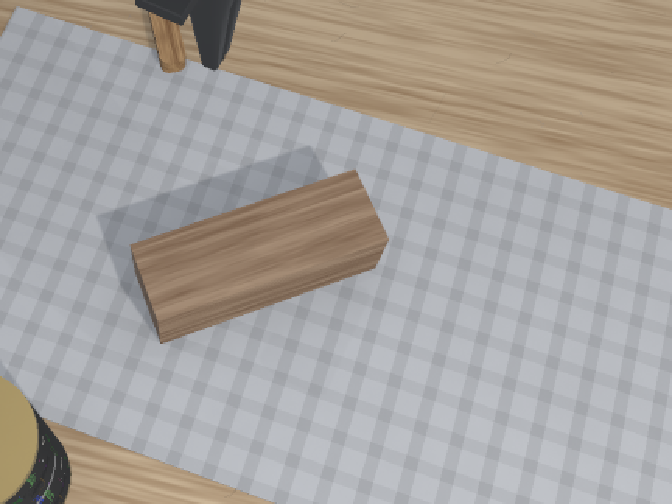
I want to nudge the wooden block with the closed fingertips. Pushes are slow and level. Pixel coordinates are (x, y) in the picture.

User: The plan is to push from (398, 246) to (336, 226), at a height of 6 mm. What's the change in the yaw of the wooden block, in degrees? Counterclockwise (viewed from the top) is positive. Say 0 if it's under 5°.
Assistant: 11
